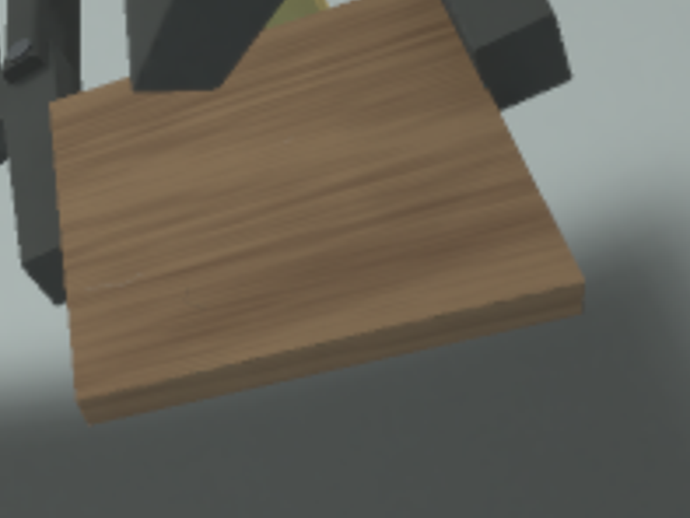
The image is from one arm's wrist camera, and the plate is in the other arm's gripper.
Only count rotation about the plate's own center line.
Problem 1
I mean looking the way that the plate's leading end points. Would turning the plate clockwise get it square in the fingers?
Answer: Yes

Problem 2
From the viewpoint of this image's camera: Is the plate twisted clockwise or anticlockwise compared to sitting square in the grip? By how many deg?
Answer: Clockwise, 12°

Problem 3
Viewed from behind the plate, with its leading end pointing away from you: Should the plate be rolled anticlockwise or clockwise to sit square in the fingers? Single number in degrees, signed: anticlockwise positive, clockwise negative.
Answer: -12

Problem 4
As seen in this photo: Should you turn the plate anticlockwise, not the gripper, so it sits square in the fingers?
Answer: Yes
